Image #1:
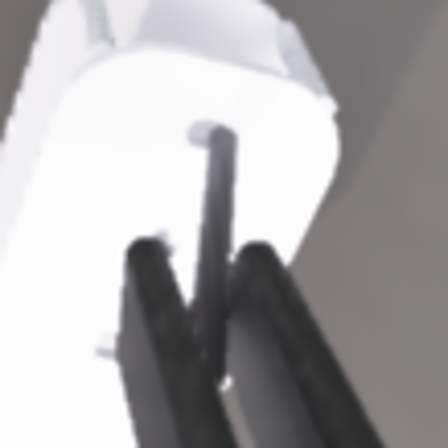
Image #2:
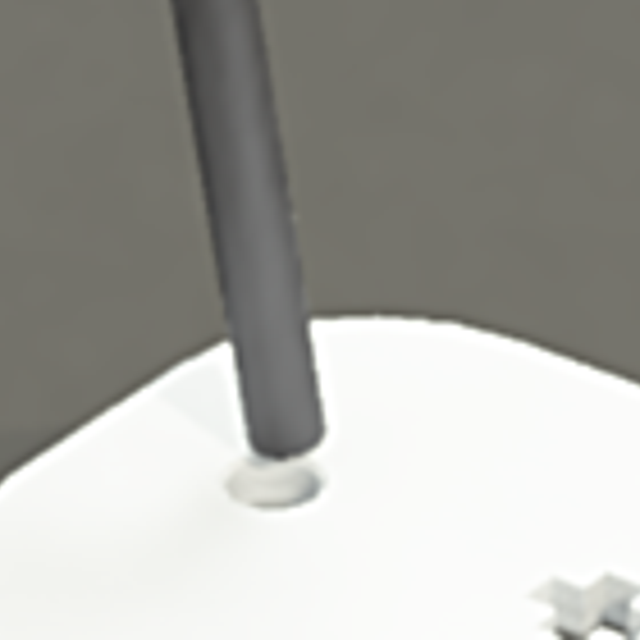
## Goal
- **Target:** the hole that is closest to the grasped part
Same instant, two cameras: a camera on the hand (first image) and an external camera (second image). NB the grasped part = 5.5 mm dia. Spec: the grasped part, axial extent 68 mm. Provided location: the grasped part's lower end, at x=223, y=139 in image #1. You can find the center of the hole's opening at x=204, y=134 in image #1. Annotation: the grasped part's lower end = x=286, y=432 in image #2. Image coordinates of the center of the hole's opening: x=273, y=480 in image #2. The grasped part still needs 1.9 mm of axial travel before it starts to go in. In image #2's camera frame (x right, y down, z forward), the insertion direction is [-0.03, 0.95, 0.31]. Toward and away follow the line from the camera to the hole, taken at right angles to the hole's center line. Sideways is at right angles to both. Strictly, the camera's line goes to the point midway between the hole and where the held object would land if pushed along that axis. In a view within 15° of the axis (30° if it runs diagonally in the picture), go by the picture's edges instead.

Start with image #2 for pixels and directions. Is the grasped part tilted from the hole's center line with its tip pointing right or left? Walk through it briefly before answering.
Tip at x=286, y=432
30 mm back along its center line: x=226, y=71
If it were straight, that would be at x=296, y=19
The difference has a component of 68.6 px left
At about 15.69 px/mm, that's 68.6 / 15.69 = 4.4 mm
Its rear end leans asin(4.4 / 30) = 8° that way, so its tip points right
Answer: Right
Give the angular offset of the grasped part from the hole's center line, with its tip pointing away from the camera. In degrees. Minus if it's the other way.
11
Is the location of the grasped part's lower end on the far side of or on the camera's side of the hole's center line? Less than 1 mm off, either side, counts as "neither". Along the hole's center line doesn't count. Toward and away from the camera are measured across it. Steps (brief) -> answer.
Image #2: tip at x=286, y=432, hole at x=273, y=480
Image #1: tip at x=223, y=139, hole at x=204, y=134
Let g be the gap along the axis, d the offset away from image #2's camera, and s the offset to the right in image #2
s ≈ 0.8 mm
In image #2 it looks 3.1 mm out along the axis: 0.86 g + 0.51 d = 3.1
In image #1 it looks 2.9 mm across the axis (right is positive): 1.0 d + 0.01 s = 2.9
Solving: g = 1.9 mm, d = 2.9 mm
Answer: Far side
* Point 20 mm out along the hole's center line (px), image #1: x=226, y=201
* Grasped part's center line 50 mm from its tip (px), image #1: x=209, y=307
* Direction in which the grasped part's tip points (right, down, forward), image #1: [0.24, -0.41, 0.88]
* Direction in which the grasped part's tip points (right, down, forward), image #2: [0.11, 0.87, 0.48]
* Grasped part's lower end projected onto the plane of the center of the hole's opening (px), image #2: x=286, y=457
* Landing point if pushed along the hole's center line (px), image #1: x=221, y=133
